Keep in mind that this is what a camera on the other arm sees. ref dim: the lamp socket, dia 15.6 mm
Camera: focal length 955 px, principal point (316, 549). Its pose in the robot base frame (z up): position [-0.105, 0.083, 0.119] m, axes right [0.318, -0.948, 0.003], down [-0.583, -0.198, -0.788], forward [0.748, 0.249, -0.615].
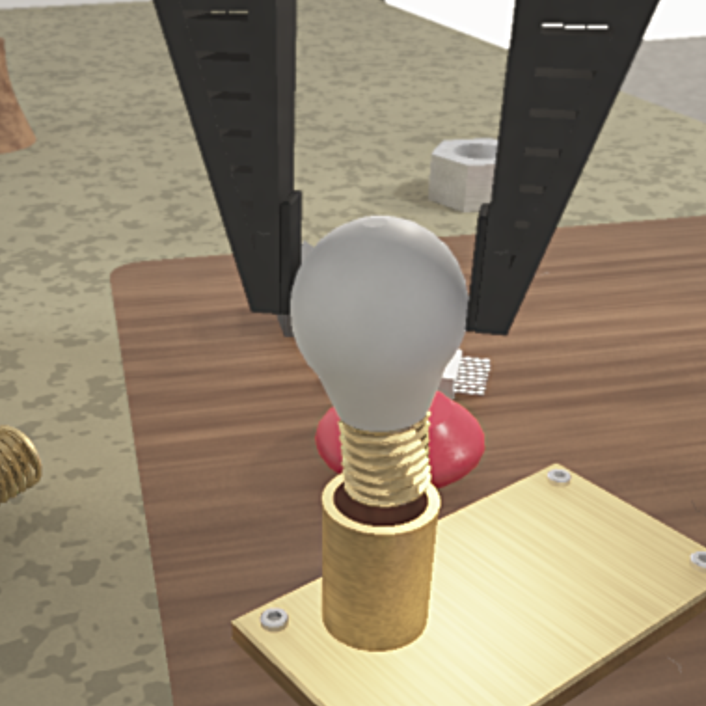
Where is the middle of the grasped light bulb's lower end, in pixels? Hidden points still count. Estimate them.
(386, 484)
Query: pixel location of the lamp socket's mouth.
(380, 498)
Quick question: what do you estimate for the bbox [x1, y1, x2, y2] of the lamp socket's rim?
[332, 471, 429, 527]
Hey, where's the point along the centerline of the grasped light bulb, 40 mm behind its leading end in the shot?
(375, 237)
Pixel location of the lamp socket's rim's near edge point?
(379, 527)
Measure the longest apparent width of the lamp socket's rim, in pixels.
97 px
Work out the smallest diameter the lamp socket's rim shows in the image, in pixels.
55 px
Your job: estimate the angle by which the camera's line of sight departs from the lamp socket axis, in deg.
55°
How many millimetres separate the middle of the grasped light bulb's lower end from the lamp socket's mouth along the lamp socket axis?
2 mm
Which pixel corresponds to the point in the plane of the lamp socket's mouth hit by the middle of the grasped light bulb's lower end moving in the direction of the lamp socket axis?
(385, 495)
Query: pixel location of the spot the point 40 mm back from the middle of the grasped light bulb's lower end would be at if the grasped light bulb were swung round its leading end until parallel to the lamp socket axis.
(400, 237)
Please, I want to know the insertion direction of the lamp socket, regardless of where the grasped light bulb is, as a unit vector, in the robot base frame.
[0.00, 0.00, -1.00]
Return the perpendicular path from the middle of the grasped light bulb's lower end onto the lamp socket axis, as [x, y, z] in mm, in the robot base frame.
[-1.2, 0.5, 0.0]
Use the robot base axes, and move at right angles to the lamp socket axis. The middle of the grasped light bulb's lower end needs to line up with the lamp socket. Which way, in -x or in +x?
-x
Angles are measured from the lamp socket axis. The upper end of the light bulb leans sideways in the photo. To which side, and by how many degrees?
Left, 5°
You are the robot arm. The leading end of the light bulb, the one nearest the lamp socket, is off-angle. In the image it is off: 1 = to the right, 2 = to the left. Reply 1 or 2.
1
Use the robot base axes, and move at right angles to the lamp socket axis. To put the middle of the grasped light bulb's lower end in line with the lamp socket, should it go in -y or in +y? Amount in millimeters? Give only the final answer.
+y, 1 mm
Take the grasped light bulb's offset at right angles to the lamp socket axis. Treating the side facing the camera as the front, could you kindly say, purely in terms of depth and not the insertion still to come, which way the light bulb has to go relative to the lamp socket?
Toward the front
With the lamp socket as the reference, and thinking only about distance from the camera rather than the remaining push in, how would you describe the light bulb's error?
Further from the camera than the target
